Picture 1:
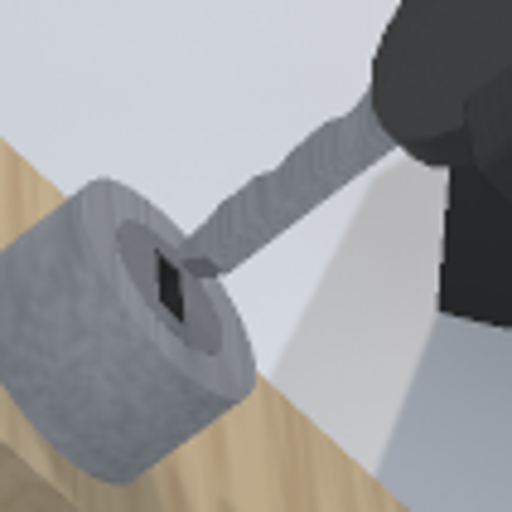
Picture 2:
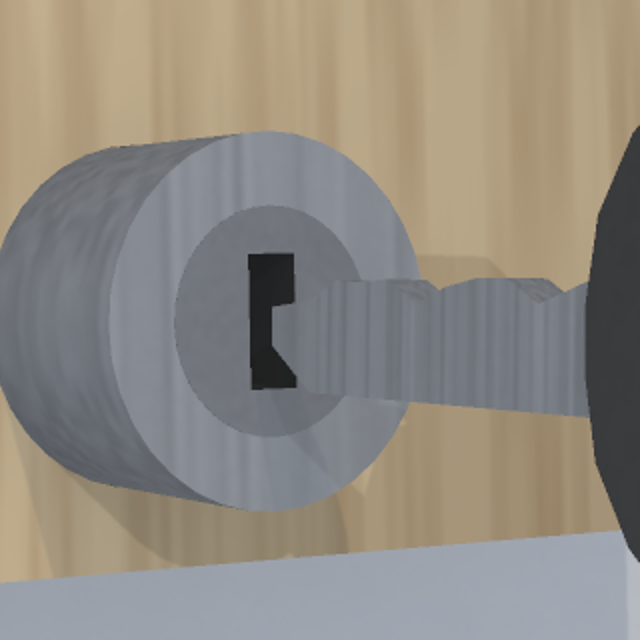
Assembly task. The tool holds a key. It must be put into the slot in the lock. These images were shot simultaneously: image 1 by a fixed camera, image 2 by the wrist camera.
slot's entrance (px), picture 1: (169, 287)
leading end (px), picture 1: (186, 263)
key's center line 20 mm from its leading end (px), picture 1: (378, 118)
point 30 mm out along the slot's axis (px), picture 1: (459, 70)
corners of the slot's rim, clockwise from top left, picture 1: (154, 248), (180, 271), (185, 326), (159, 303)
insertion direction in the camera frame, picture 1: [-0.71, 0.61, 0.36]
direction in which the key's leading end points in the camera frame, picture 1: [-0.70, 0.61, 0.36]
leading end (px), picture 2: (290, 326)
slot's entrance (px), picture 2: (272, 321)
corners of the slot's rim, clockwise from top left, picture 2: (247, 253), (294, 252), (296, 387), (250, 390)
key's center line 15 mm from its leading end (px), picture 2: (509, 334)
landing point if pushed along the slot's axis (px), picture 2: (258, 325)
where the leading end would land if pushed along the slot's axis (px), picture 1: (162, 281)
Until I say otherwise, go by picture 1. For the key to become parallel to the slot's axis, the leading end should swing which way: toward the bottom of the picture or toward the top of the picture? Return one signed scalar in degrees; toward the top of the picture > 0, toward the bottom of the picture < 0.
+0.2
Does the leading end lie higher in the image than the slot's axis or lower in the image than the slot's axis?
higher
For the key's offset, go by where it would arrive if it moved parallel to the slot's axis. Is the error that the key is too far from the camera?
No
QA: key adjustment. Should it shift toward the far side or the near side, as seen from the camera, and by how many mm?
Far side, 1 mm
